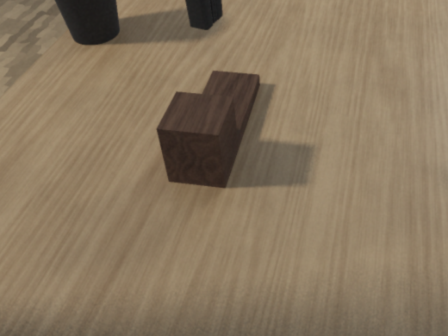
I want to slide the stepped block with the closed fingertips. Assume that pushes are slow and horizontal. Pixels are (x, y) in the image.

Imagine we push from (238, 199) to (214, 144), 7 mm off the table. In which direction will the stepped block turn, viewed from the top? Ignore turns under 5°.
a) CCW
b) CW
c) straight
b
